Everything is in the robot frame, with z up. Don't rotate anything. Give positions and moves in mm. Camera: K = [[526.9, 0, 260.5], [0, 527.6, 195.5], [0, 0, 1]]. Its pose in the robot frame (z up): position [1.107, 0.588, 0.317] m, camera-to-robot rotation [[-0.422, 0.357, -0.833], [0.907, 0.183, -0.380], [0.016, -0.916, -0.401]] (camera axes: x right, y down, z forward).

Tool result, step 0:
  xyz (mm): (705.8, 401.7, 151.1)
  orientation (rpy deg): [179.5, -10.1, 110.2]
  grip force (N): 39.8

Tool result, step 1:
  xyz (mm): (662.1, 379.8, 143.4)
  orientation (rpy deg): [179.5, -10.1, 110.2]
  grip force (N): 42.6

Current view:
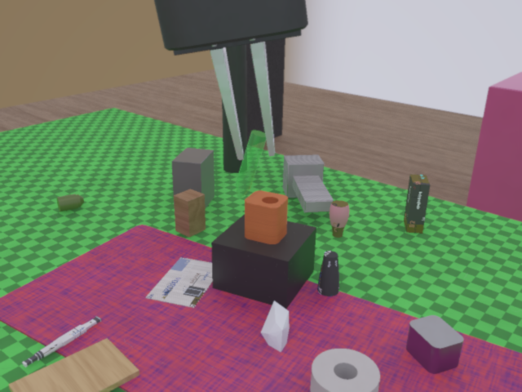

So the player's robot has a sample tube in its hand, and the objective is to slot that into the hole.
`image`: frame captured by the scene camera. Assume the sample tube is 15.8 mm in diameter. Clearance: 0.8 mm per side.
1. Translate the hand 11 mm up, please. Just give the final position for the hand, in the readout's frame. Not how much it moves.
(662.1, 379.8, 154.4)
